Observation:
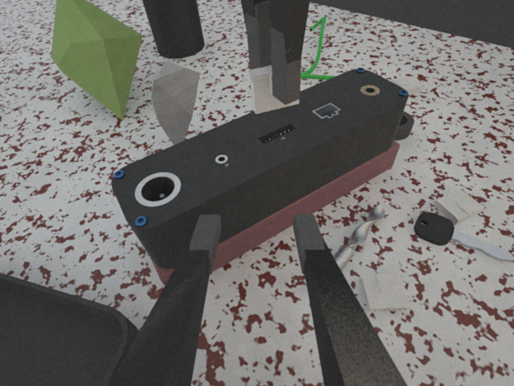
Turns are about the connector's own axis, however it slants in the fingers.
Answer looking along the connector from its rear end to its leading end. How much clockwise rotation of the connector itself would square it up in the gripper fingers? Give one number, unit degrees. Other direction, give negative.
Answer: -14.9
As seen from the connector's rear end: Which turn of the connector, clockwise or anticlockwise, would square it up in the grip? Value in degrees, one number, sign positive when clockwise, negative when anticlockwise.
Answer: -14.9
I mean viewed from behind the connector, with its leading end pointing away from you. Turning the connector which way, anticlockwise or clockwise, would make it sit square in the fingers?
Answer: Anticlockwise
